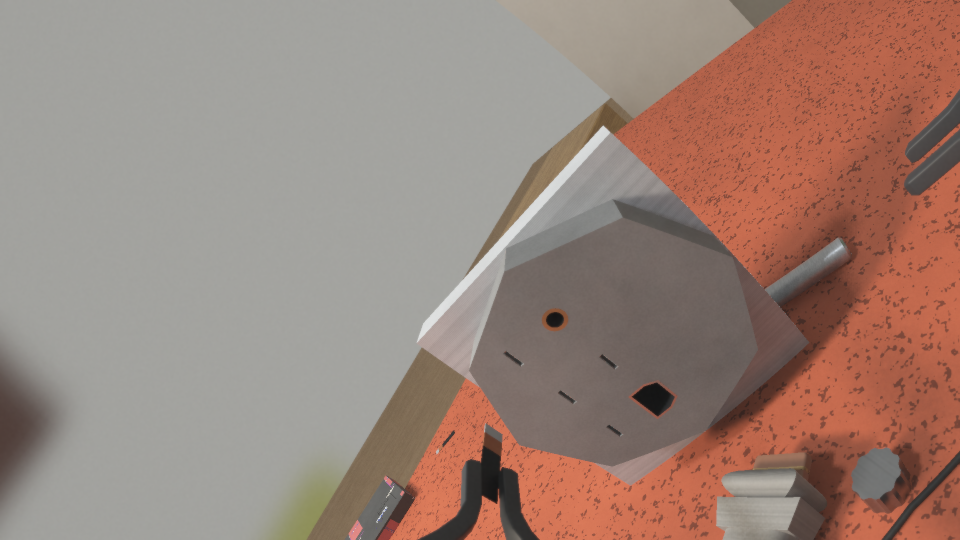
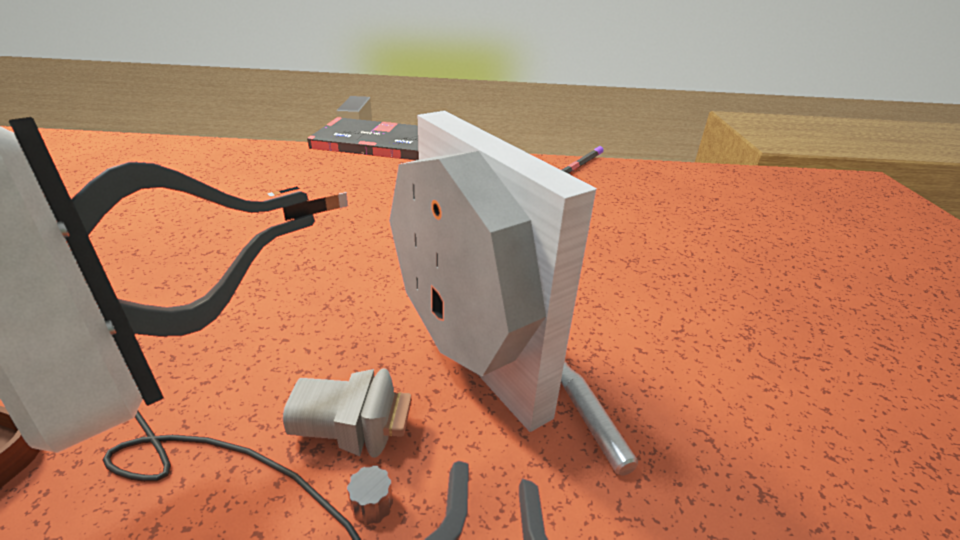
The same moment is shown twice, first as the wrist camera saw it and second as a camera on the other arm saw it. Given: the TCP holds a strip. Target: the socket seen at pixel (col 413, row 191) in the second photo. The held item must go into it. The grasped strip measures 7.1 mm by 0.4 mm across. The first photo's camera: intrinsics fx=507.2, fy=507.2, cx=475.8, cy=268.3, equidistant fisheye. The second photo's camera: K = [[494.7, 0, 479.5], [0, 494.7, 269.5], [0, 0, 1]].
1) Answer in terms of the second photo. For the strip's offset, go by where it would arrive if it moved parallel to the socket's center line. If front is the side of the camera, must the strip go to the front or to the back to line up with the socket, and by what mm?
To the front, 8 mm.
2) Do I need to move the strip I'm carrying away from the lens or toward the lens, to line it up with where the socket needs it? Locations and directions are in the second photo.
I need to move it toward the lens.
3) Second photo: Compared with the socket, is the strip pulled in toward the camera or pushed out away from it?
Pushed out
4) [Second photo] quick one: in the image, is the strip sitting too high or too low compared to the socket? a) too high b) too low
a
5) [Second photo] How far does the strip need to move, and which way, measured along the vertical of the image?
4 mm toward the bottom
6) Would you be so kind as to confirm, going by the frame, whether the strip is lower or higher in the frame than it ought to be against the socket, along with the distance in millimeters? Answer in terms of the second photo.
Higher, 4 mm
